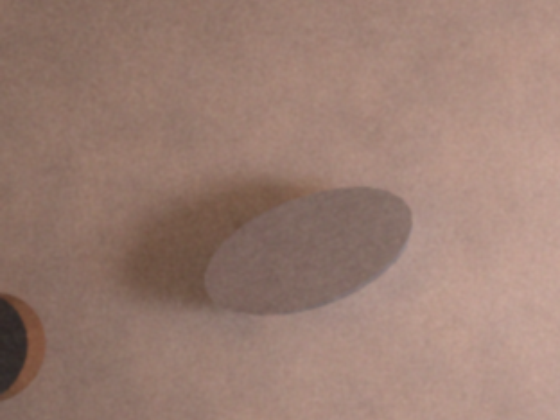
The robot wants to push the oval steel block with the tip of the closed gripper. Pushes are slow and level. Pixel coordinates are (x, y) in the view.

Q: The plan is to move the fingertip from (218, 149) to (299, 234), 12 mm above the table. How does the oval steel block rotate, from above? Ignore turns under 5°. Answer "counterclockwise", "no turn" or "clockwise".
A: no turn
